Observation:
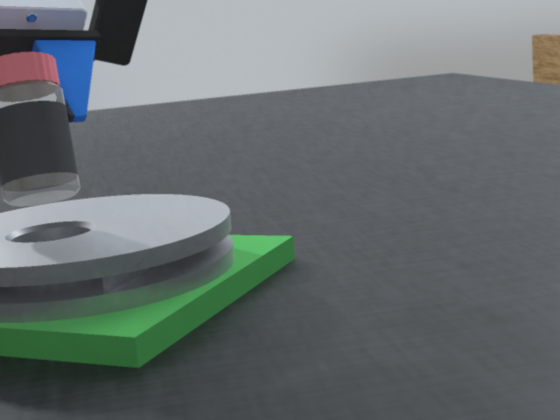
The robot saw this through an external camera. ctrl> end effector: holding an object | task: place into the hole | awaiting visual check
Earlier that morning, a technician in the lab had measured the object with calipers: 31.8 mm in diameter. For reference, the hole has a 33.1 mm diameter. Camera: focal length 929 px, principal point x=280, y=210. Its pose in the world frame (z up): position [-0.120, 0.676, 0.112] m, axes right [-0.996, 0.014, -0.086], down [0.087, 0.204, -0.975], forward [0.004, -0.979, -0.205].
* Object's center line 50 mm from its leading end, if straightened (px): x=26, y=78

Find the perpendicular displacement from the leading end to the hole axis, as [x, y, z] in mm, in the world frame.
[-1.8, 2.3, 0.0]
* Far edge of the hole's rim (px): x=49, y=223
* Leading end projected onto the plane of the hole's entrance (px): x=47, y=230
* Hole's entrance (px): x=50, y=231
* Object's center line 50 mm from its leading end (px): x=23, y=84
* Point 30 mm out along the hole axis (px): x=40, y=160

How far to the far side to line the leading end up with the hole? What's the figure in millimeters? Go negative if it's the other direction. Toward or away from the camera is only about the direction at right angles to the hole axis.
-3

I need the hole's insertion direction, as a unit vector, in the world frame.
[0.00, 0.00, -1.00]
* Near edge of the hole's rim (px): x=51, y=239

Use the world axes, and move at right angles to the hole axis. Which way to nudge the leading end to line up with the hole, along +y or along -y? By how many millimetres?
+y, 2 mm
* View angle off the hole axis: 78°

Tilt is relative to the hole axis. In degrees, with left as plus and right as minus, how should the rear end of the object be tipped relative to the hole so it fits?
-2°

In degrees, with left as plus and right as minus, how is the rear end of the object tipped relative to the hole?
+2°
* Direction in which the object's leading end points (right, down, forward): [0.20, 0.97, -0.12]
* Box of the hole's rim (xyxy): [10, 222, 90, 241]

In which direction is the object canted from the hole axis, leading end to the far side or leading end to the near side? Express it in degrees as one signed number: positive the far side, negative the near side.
-20

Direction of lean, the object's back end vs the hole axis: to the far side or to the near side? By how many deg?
Far side, 20°
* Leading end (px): x=43, y=198
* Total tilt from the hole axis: 20°
